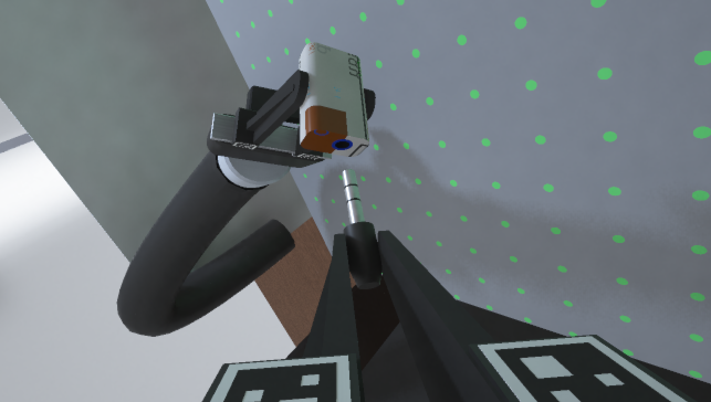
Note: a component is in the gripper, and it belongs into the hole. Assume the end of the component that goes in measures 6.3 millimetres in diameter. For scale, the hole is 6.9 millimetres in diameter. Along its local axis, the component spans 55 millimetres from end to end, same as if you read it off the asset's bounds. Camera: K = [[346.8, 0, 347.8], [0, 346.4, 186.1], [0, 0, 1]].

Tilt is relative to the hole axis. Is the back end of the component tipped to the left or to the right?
right
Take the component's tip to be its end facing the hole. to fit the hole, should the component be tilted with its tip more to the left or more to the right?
right
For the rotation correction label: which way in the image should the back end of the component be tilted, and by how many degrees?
Left, 5°
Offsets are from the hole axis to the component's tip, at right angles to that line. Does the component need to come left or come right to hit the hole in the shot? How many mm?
Left, 1.8 mm
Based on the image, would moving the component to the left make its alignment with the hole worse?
No
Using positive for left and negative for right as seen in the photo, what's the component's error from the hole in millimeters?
-1.8 mm
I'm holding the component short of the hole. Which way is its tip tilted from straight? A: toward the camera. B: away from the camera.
B
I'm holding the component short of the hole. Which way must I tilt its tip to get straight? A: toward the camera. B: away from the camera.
A
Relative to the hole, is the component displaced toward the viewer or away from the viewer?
Away from the viewer
